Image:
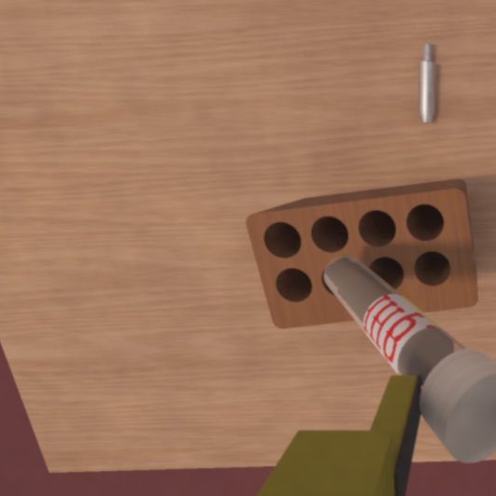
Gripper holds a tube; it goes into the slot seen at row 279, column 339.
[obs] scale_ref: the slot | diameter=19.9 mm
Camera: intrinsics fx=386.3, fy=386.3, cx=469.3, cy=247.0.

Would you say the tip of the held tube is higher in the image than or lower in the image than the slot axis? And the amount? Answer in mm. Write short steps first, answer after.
Tip at (343, 272), slot at (339, 279)
Gap along the axis ≈ 20.7 mm
Pushed straight in, it lands at (355, 260)
Its miss has a component of 19.3 px toward the top of the picture
Scale that way ≈ 1.76 px/mm
Offset = 19.3 / 1.76 = 11.0 mm
Answer: 11.0 mm higher
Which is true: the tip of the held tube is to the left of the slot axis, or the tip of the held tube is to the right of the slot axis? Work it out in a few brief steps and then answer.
Tip at (343, 272), slot at (339, 279)
Gap along the axis ≈ 20.7 mm
Pushed straight in, it lands at (355, 260)
Its miss has a component of 17.4 px to the right
Scale that way ≈ 1.84 px/mm
Offset = 17.4 / 1.84 = 9.5 mm
Answer: right
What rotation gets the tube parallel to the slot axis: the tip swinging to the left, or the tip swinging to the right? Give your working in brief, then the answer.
Tip at (343, 272)
50 mm back along its center line: (379, 308)
If it were straight, that would be at (299, 315)
The difference has a component of 72.3 px to the right
At about 2.69 px/mm, that's 72.3 / 2.69 = 26.9 mm
Its back end leans asin(26.9 / 50) = 33° that way, so its tip points to the left
Answer: right
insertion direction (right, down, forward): [0.00, -0.25, 0.97]
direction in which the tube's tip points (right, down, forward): [-0.54, -0.22, 0.81]
